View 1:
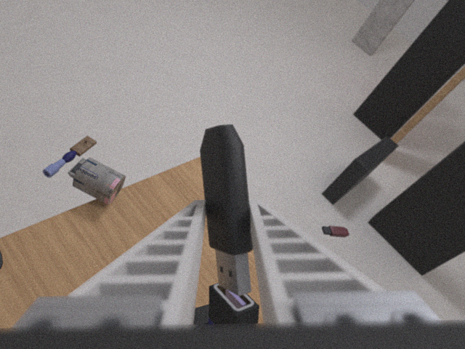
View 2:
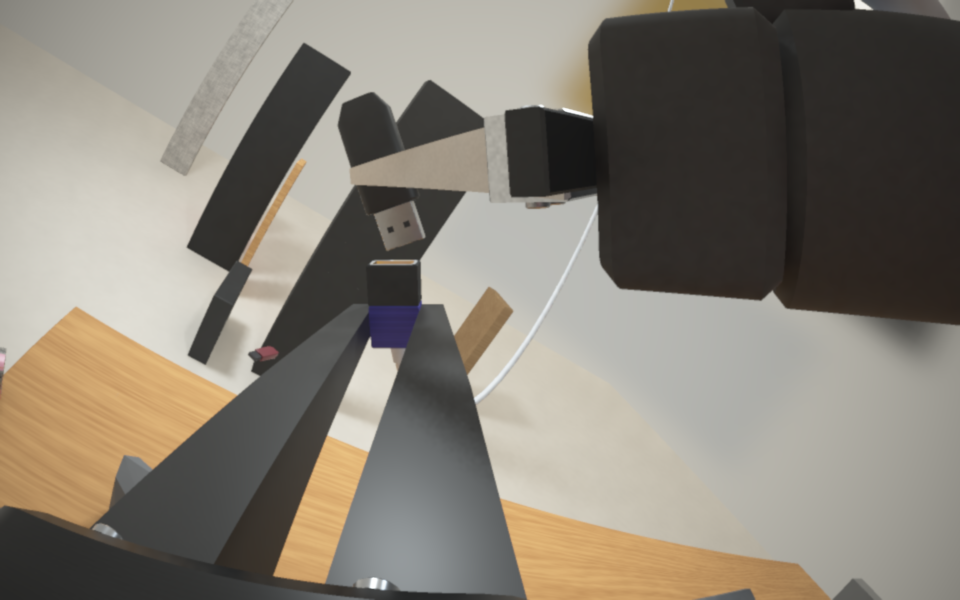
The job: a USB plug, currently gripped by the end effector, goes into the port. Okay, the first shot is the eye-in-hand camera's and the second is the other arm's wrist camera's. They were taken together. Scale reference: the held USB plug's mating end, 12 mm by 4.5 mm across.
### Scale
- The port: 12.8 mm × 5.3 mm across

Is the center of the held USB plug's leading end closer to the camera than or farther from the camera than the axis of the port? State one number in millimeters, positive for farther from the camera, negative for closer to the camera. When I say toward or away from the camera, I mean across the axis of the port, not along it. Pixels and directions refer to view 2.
-4

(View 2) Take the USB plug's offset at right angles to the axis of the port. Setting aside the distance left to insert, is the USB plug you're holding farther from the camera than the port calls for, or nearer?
Nearer

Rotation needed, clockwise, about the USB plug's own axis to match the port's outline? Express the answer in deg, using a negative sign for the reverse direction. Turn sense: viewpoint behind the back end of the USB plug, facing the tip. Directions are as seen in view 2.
-2

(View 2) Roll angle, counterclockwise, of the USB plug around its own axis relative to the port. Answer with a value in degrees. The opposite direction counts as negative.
-2

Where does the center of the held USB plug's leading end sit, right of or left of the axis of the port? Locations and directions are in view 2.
right

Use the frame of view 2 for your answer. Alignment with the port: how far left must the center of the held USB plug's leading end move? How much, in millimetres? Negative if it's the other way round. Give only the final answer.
4

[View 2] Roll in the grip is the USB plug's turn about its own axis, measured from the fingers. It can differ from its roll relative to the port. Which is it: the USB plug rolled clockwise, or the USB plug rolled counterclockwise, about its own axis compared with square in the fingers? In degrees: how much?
counterclockwise, 29°

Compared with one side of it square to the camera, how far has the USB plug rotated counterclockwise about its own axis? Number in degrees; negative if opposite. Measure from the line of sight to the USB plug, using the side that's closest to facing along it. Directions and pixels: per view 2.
-13

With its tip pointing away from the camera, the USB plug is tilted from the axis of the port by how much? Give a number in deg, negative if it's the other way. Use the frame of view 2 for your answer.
-6

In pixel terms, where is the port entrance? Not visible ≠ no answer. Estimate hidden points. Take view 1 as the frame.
(233, 294)

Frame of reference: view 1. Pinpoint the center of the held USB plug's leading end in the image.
(234, 288)

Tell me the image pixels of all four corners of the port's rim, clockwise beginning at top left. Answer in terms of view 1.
(215, 286), (229, 281), (252, 303), (237, 309)

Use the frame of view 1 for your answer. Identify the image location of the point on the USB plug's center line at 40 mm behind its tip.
(221, 153)

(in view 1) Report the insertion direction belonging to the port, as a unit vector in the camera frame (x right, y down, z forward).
[-0.03, 0.95, 0.32]

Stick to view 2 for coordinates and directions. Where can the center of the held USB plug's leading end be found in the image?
(406, 243)

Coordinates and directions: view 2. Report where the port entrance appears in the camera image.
(393, 262)

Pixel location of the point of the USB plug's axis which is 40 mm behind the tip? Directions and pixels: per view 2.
(365, 121)

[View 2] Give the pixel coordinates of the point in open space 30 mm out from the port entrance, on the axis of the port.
(391, 166)

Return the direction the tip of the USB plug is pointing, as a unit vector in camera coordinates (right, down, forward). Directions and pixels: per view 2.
[0.31, 0.93, 0.21]

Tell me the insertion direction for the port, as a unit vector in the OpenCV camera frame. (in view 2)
[0.00, 0.96, 0.27]

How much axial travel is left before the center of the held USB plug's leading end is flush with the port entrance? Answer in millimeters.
6 mm

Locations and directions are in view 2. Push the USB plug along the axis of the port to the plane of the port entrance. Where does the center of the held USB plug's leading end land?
(406, 264)

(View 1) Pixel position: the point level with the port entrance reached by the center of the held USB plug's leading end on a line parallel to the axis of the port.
(233, 306)

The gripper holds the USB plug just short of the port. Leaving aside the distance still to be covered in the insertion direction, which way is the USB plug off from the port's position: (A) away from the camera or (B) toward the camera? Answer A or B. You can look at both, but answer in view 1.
B

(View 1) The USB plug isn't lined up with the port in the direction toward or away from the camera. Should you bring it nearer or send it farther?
Farther

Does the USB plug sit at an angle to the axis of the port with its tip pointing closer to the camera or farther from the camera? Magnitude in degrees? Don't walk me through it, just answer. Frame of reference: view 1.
closer, 16°

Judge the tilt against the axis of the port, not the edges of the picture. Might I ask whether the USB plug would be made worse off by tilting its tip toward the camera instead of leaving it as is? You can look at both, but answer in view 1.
Yes
